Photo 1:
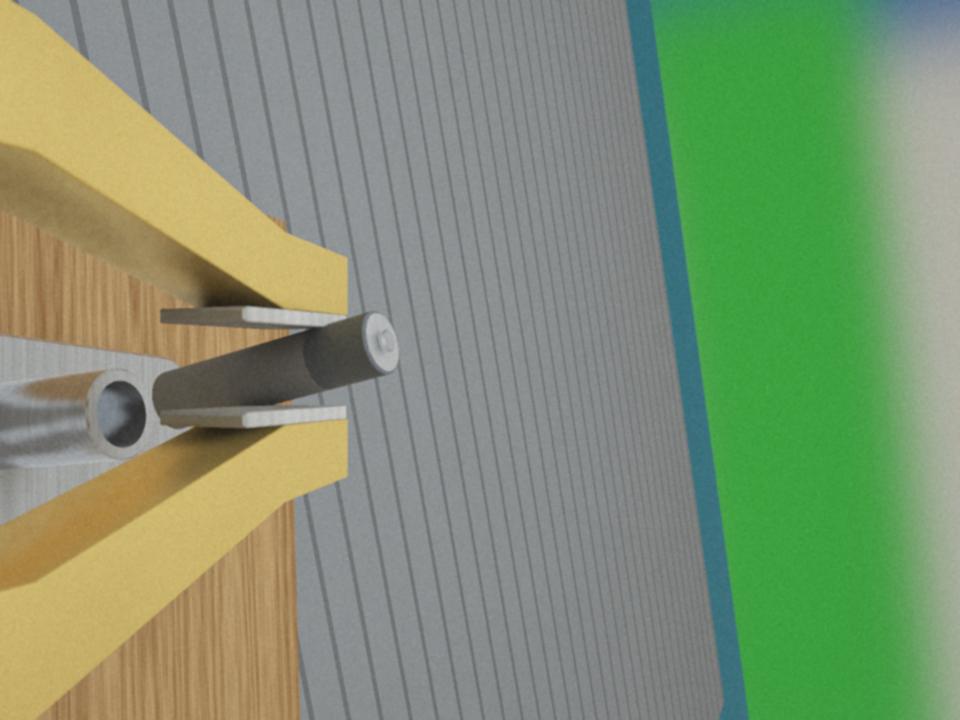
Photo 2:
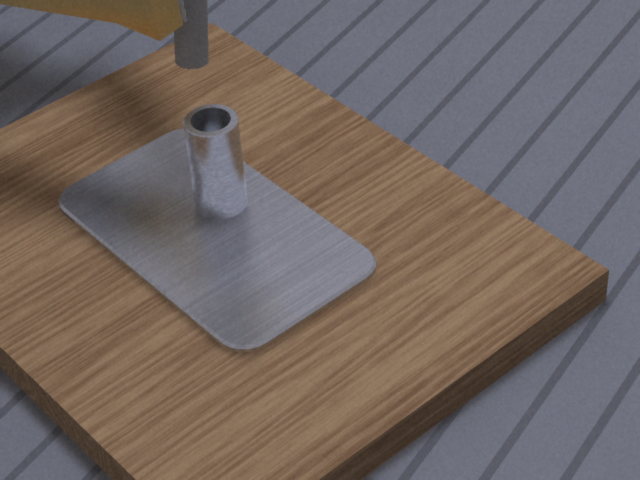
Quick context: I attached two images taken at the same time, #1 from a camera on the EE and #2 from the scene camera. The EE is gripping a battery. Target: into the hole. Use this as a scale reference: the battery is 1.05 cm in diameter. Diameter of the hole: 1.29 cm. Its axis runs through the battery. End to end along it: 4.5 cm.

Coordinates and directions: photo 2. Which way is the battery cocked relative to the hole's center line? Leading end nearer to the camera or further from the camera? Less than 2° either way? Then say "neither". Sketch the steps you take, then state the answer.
If it were straight, the battery would be seen about 56° from end-on
It's seen about 62° from end-on
Its back end leans 62 - 56 = 6° further from the camera, so its leading end points nearer to the camera
Answer: Nearer
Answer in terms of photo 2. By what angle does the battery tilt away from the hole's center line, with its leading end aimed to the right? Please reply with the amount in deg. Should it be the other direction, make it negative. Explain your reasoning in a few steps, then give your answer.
Leading end at [191, 61]
20 mm back along its center line: [190, 3]
If it were straight, that would be at [184, 6]
The difference has a component of 6.1 px to the right
At about 3.31 px/mm, that's 6.1 / 3.31 = 1.8 mm
Its back end leans asin(1.8 / 20) = 5° that way, so its leading end points to the left
Answer: -5
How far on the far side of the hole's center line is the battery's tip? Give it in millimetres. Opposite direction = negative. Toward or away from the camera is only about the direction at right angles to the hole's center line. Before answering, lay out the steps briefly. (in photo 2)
Photo 2: leading end at [191, 61], hole at [210, 119]
Photo 1: leading end at [172, 400], hole at [122, 414]
Let g be the gap along the axis, d the offset away from photo 2's camera, and s the offset to the right in photo 2
s ≈ -3.4 mm
In photo 2 it looks 18.5 mm out along the axis: 0.81 g + 0.59 d = 18.5
In photo 1 it looks 8.5 mm out along the axis: 0.72 g - 0.53 d + 0.45 s = 8.5
Solving: g = 18.4 mm, d = 6.1 mm
Answer: 6.1
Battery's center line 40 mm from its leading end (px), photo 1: [361, 347]
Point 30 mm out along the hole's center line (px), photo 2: [200, 39]
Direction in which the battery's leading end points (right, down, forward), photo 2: [-0.02, 0.81, 0.58]
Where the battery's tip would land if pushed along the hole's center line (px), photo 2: [198, 109]
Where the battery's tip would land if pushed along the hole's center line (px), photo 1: [93, 409]
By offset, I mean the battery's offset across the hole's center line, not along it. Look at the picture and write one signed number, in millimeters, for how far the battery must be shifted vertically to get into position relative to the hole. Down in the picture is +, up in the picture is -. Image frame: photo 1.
+1.5 mm
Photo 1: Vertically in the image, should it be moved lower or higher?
Lower
